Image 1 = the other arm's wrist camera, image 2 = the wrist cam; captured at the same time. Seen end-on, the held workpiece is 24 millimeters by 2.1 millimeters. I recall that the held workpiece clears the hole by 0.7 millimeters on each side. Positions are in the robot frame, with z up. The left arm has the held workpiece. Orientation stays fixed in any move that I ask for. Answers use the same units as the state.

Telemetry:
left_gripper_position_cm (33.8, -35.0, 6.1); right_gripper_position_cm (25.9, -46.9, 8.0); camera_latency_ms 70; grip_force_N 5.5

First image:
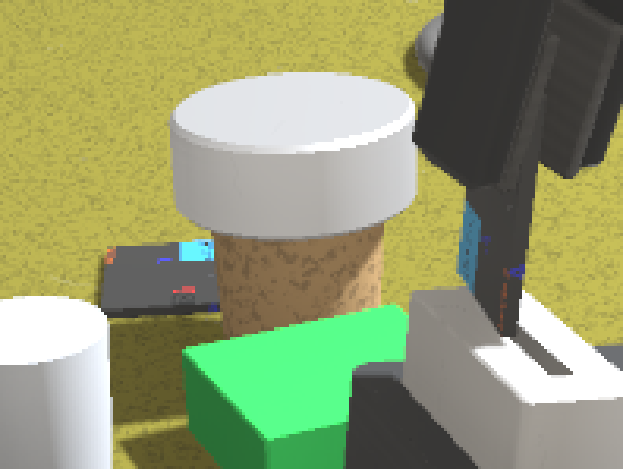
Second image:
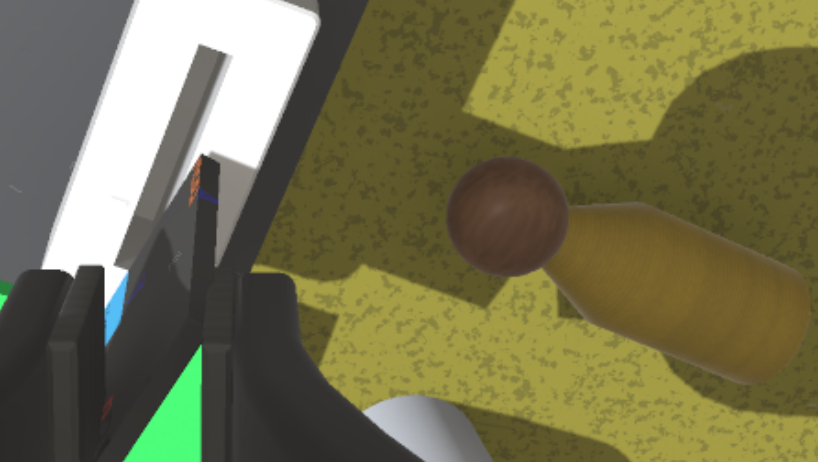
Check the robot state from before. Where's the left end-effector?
(33.8, -35.0, 6.1)
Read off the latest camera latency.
70 ms
